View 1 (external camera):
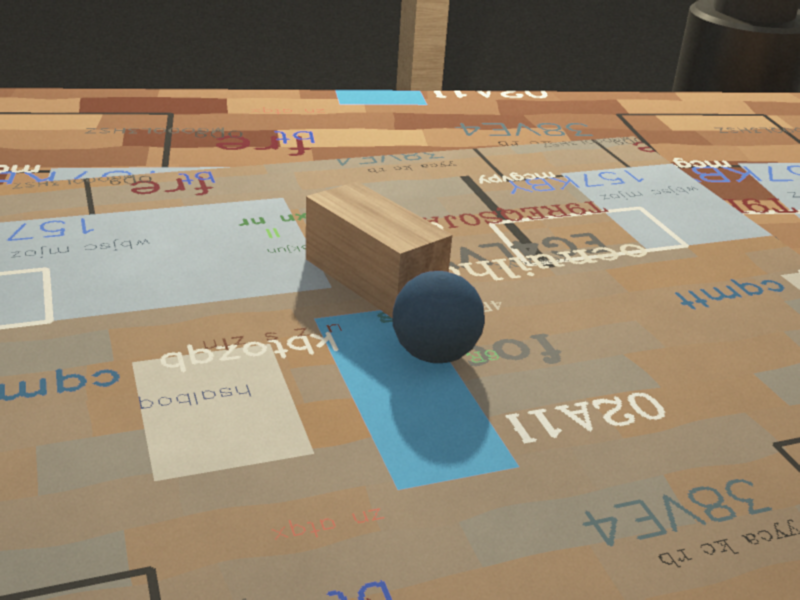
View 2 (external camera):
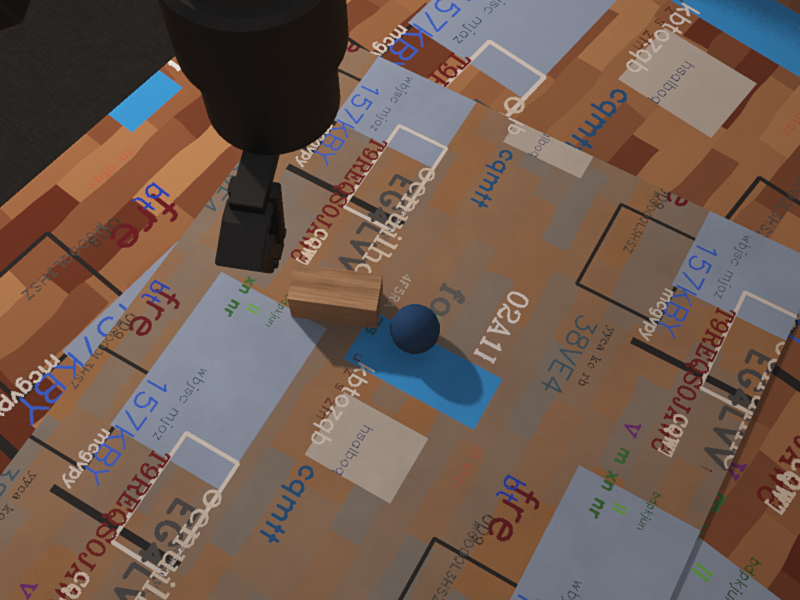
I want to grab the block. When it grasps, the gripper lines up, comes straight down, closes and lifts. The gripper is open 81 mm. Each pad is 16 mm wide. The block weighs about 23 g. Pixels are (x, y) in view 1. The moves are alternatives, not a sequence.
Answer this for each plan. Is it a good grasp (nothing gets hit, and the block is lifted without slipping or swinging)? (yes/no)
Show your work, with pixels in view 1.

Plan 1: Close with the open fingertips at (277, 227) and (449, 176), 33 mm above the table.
Way in: clear.
Between the pads: nothing. They close 5 mm short of it.
Answer: no

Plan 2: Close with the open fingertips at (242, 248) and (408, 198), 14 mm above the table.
Way in: clear.
The fingers overlap it by 14 mm from their tips.
Width at the pads: 24 mm
Once gripped, the pads press on it head-on.
Weight: about 23 g
Center of mass: (375, 247), 25 mm horizontally from the middle of where it's gripped
The pads can hold that.
Answer: yes

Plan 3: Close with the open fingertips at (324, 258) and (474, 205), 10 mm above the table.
Way in: clear.
The fingers overlap it by 18 mm from their tips.
Width at the pads: 26 mm
Once gripped, the pads press on it head-on.
Weight: about 23 g
Center of mass: (375, 247), 10 mm horizontally from the middle of where it's gripped
The pads can hold that.
Answer: yes
